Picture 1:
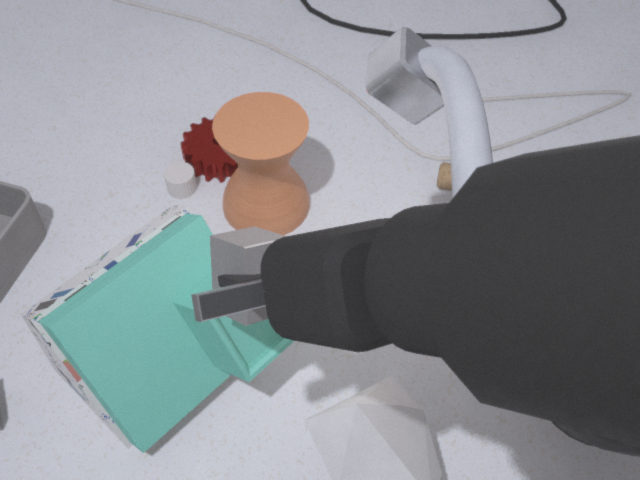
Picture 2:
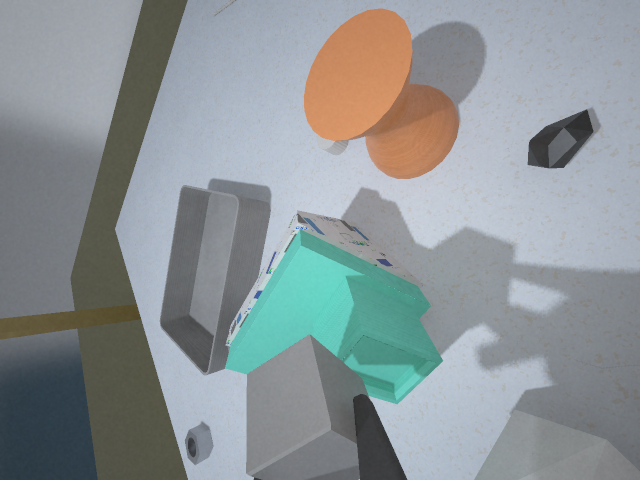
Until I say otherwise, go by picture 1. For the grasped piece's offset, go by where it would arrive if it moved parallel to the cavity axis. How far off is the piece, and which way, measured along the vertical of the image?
26.2 mm toward the top
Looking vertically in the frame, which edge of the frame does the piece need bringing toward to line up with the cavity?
The bottom edge
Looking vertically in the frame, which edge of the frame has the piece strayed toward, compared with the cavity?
The top edge
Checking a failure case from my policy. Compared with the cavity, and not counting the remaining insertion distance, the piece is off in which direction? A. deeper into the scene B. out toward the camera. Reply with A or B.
B
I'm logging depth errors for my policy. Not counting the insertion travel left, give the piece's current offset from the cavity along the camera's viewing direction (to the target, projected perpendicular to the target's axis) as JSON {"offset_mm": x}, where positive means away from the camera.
{"offset_mm": -31.0}
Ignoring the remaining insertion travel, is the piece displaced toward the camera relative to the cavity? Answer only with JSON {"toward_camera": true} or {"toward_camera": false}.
{"toward_camera": true}
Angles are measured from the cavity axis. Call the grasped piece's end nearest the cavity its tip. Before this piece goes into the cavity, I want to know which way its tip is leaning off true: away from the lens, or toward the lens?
Toward the lens
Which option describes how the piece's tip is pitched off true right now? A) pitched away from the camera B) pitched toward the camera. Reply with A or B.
B
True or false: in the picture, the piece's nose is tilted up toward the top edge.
True
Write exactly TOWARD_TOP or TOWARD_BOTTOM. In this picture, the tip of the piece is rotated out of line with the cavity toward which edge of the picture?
TOWARD_TOP
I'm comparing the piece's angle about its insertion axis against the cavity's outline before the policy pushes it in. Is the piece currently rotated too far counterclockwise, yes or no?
No.
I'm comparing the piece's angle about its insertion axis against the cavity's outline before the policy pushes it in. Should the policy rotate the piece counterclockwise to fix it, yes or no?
Yes.
